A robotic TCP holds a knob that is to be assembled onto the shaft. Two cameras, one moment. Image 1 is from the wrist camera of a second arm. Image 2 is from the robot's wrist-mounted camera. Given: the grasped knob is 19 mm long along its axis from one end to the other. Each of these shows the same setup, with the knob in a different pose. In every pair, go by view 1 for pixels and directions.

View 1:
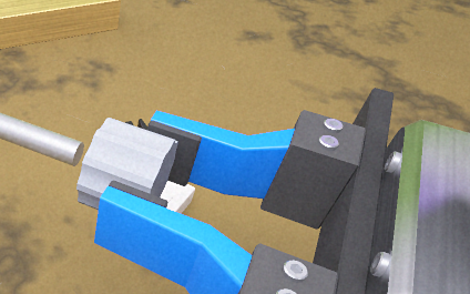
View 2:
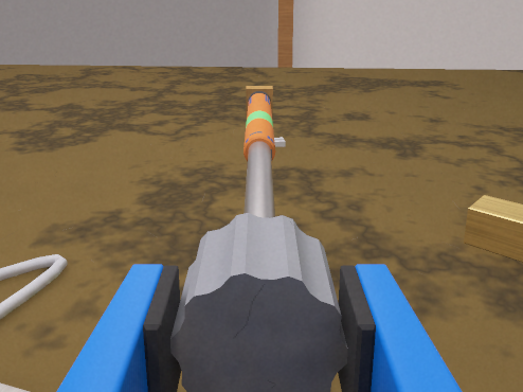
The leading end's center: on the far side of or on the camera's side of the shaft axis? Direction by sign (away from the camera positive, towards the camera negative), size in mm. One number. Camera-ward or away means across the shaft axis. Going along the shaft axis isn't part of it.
0.0
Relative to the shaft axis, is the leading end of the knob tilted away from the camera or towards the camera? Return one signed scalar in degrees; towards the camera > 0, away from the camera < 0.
0
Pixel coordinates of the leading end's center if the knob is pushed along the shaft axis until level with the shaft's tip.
[78, 154]

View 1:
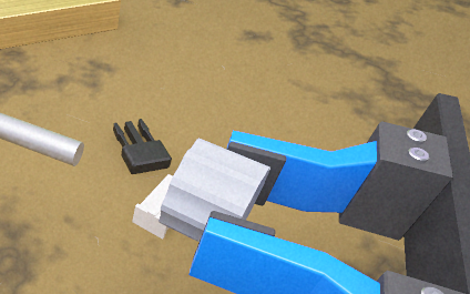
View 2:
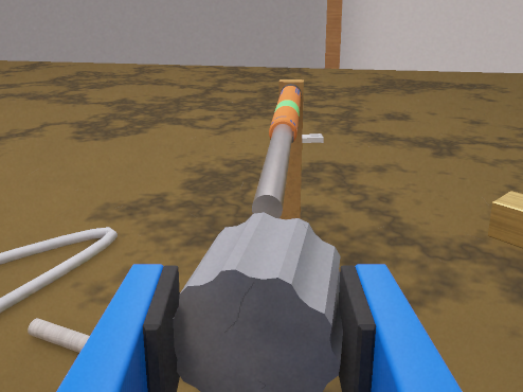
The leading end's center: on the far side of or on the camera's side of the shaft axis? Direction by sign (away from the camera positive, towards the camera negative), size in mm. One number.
2.9
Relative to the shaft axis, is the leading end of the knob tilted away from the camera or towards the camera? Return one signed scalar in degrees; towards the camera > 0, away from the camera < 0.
-5
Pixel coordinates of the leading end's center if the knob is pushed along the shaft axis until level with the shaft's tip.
[84, 146]

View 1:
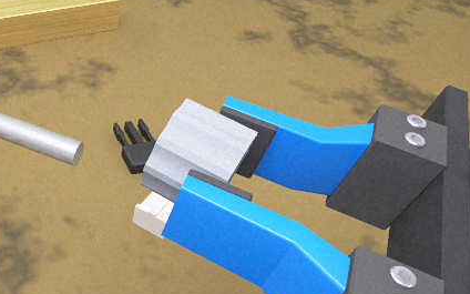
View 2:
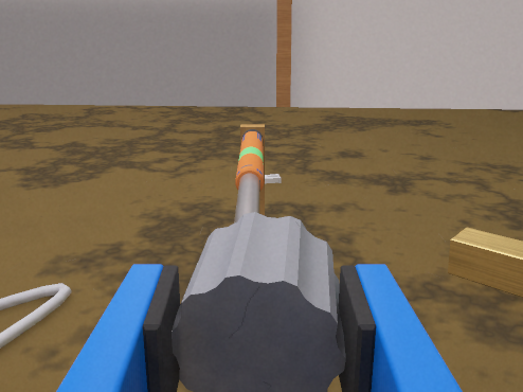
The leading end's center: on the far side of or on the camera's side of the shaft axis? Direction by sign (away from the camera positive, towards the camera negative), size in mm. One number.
-3.0
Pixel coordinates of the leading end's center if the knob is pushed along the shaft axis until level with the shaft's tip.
[88, 116]

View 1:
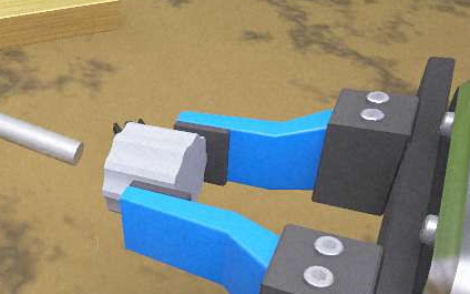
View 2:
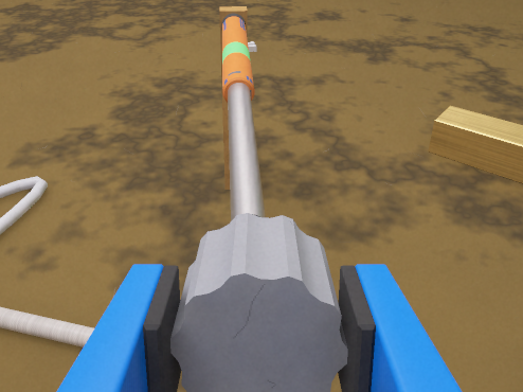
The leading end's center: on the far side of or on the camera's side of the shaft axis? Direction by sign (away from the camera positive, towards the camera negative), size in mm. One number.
0.9
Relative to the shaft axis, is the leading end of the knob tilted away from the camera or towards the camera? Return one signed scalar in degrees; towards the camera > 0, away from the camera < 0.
-12
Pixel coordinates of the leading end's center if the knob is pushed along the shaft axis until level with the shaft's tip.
[80, 151]

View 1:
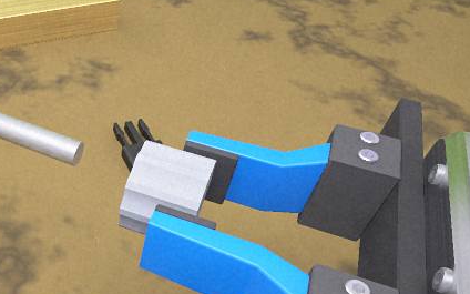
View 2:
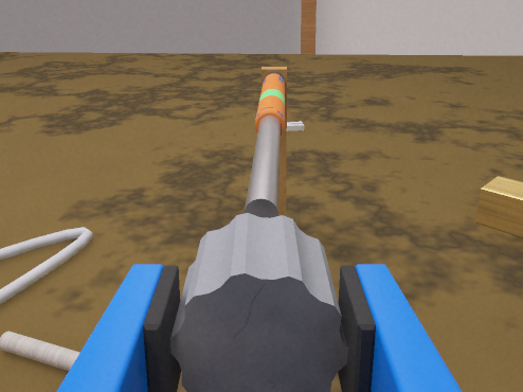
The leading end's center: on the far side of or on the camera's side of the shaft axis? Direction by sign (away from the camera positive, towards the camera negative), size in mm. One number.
2.9
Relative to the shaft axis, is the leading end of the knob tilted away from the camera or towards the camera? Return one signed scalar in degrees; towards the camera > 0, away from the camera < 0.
1
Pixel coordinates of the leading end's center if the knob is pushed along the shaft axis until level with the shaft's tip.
[78, 162]
